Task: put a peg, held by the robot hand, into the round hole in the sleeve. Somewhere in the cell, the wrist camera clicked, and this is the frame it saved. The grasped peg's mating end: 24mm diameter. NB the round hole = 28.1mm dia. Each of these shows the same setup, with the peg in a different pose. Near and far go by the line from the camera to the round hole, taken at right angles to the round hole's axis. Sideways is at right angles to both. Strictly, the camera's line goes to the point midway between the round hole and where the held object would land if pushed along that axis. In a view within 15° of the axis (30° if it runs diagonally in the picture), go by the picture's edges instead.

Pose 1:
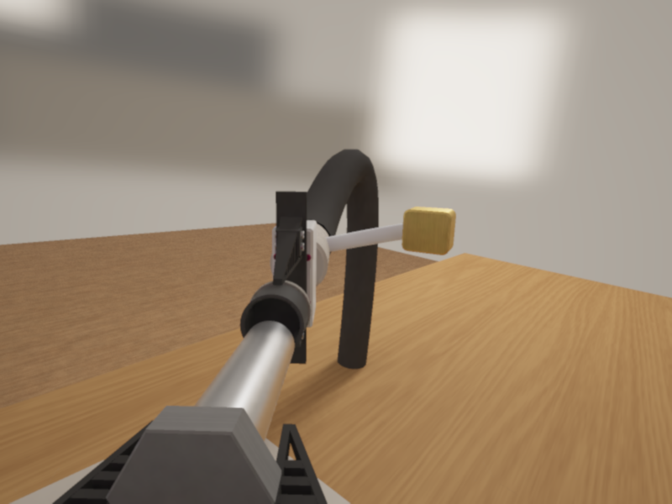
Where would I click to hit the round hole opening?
x=272, y=325

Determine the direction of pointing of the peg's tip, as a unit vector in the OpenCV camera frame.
[0.01, -0.11, 0.99]

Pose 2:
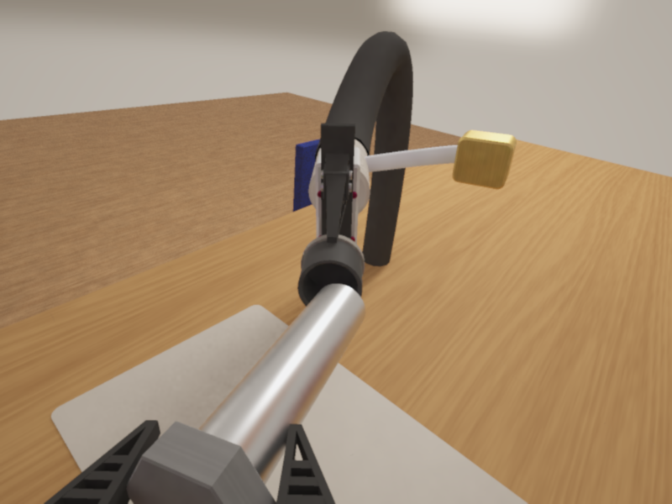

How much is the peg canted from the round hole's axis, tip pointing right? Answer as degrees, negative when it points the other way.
+19

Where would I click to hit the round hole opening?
x=329, y=289

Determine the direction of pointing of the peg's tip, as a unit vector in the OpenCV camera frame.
[0.37, -0.37, 0.85]

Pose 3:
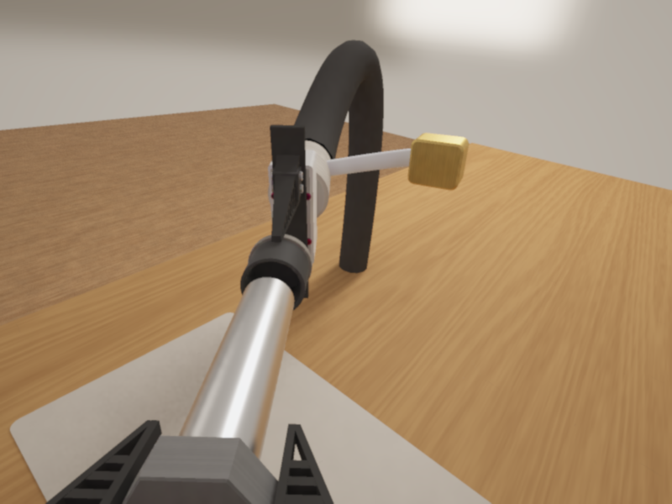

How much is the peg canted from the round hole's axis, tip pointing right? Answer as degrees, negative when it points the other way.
0

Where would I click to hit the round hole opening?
x=272, y=288

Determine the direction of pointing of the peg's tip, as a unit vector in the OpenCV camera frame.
[0.02, -0.41, 0.91]

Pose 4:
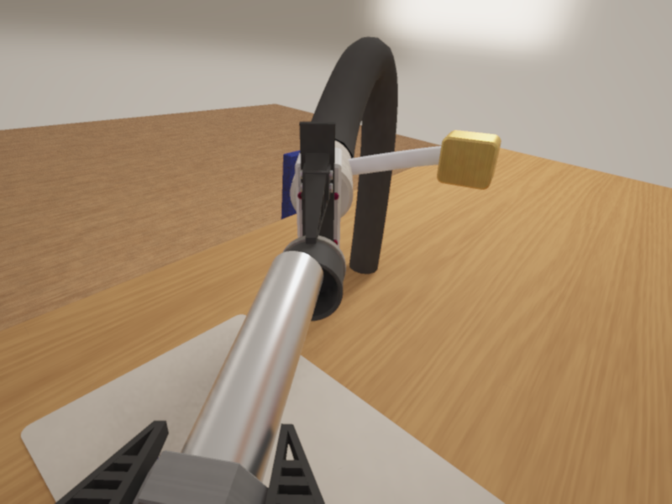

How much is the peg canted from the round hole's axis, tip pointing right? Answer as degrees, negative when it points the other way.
+6

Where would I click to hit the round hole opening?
x=308, y=292

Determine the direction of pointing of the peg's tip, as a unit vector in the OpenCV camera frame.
[0.16, -0.58, 0.80]
